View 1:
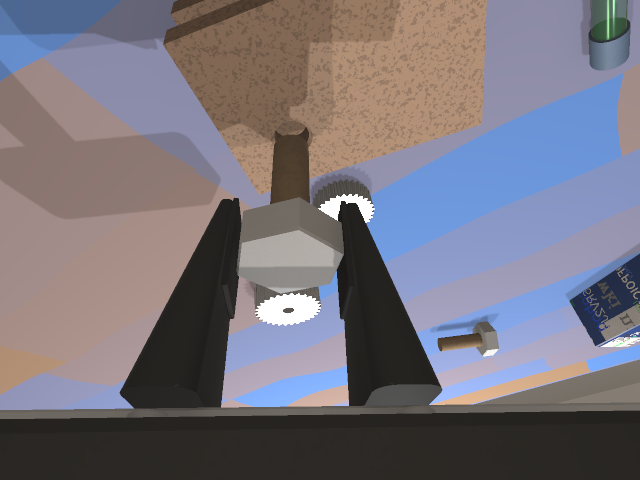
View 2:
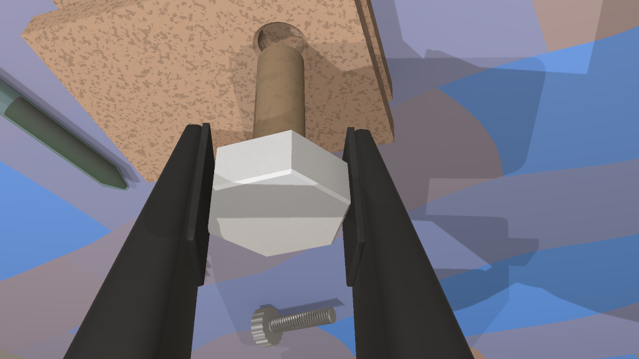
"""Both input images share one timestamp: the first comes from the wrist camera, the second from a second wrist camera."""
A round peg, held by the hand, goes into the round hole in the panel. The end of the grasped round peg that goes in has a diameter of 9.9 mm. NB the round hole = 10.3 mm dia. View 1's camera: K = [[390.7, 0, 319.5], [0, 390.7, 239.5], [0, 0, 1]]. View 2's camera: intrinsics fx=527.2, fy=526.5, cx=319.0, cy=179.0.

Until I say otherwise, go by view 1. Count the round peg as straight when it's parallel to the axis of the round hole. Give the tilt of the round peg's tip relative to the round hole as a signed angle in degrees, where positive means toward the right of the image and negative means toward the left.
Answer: +5°
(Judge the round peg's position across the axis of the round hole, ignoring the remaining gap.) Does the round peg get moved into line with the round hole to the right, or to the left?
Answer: right
